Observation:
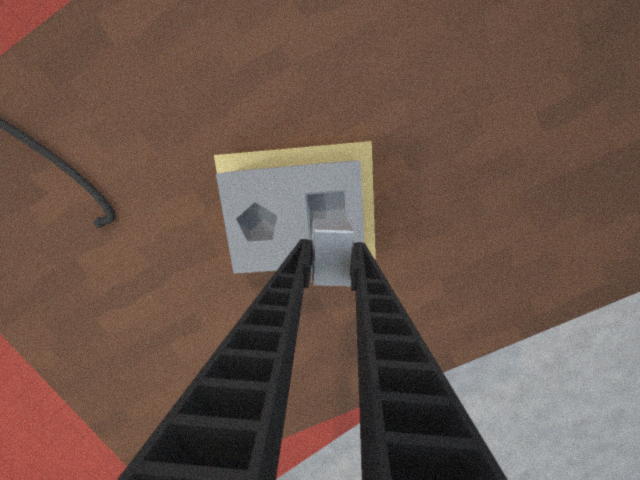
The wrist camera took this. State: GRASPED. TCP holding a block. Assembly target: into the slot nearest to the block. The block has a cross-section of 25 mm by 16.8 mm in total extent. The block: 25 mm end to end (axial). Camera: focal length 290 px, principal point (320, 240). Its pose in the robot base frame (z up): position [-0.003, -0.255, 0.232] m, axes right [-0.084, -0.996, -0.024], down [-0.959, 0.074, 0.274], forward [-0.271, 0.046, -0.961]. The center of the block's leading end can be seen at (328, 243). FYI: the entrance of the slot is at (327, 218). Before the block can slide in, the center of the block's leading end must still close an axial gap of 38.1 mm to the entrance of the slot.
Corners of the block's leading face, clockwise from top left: (314, 219), (345, 220), (342, 265), (312, 264)
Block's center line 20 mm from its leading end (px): (331, 255)
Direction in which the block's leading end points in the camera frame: [-0.04, -0.27, 0.96]
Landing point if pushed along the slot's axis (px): (328, 225)

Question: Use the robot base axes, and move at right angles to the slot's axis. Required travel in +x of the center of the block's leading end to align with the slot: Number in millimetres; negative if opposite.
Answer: +5

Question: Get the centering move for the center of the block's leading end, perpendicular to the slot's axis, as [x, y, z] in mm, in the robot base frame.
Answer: [4.9, 0.1, 0.0]

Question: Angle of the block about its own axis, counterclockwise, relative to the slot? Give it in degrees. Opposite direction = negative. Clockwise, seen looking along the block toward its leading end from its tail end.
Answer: -7

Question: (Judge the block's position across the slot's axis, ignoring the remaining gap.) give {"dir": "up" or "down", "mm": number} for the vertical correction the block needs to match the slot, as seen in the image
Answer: {"dir": "up", "mm": 5}

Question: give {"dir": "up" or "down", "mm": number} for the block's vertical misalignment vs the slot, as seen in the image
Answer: {"dir": "down", "mm": 5}

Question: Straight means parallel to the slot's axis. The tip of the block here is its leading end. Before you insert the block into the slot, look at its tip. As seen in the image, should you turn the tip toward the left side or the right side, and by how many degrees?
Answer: The right side, 4 degrees

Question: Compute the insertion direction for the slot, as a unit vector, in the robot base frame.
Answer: [0.00, 0.00, -1.00]

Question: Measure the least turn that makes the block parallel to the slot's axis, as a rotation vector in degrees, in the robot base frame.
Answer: [-4, 0, 0]
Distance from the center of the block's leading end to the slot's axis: 5 mm
